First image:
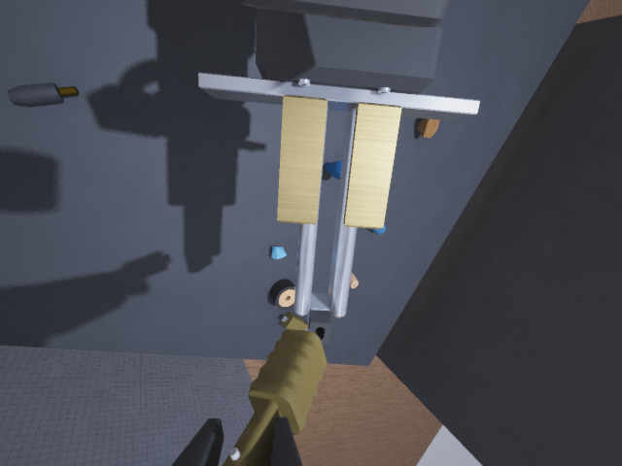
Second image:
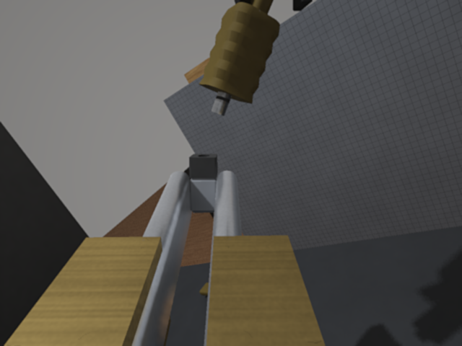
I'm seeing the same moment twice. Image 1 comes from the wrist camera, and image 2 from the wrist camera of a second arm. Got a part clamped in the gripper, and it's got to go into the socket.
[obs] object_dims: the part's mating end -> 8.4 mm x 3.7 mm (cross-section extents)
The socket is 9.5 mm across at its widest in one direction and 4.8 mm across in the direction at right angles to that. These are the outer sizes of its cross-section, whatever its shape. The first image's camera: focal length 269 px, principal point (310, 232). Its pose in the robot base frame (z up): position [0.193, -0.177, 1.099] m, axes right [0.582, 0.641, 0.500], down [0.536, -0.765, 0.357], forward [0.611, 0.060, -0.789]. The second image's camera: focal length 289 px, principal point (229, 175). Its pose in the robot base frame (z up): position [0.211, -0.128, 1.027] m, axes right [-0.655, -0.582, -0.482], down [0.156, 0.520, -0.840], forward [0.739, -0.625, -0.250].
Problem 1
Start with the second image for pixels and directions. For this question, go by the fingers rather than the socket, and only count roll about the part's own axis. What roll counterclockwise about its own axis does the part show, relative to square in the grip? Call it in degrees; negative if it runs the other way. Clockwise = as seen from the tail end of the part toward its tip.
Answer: 15.0
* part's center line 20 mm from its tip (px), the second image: (237, 60)
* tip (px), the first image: (310, 336)
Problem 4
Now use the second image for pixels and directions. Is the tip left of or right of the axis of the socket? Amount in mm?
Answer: 5.7 mm right
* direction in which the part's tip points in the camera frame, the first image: [0.34, -0.40, 0.85]
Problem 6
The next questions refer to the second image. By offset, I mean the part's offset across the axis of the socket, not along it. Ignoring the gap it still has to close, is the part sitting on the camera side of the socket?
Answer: Yes
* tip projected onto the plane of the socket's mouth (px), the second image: (218, 160)
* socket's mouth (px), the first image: (319, 333)
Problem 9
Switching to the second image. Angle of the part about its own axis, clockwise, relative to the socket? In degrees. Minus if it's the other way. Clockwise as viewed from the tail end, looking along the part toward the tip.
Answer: -20.5
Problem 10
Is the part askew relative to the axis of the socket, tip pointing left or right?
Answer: left
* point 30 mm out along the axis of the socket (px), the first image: (323, 390)
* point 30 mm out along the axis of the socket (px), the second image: (202, 84)
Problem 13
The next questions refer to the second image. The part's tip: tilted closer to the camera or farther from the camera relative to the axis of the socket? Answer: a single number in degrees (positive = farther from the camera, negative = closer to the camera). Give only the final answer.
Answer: 2.6
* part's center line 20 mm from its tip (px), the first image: (291, 374)
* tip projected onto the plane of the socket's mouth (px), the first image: (309, 307)
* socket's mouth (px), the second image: (203, 155)
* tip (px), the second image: (217, 113)
